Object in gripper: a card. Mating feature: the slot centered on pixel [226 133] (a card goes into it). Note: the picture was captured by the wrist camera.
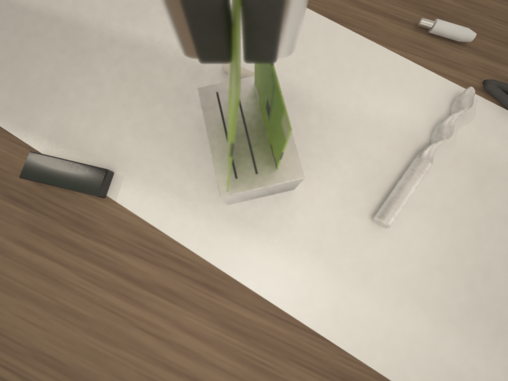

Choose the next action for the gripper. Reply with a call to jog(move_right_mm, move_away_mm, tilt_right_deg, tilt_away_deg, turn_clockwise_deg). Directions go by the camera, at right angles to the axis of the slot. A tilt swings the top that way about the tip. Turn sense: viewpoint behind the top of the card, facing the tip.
jog(0.4, 8.2, -8, 0, -13)

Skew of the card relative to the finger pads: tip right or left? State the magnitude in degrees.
Left, 7 degrees

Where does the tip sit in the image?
(228, 142)

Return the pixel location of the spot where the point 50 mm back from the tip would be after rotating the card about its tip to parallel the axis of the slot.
(212, 88)

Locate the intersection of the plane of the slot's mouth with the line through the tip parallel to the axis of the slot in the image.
(229, 147)

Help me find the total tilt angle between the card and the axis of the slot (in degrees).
8 degrees
